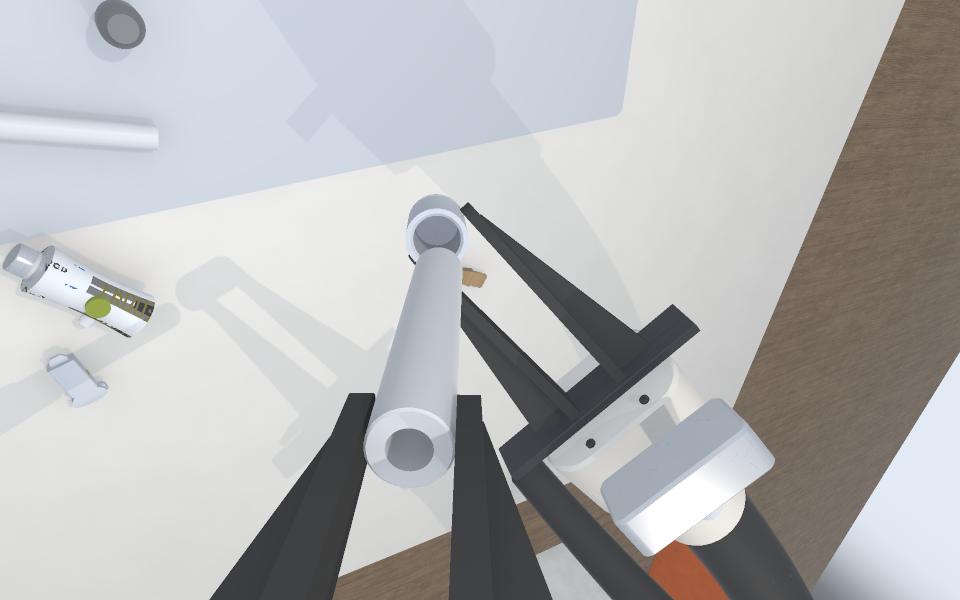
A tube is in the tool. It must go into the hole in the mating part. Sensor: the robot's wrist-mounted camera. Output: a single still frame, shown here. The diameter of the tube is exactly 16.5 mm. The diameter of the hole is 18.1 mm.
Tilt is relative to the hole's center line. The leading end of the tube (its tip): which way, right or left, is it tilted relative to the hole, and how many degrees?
Right, 3.2°
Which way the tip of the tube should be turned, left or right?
It should be turned to the left.
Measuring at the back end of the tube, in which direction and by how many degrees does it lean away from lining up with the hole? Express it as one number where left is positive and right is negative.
+3.2°
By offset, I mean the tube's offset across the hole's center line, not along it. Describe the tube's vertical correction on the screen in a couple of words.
Move it up
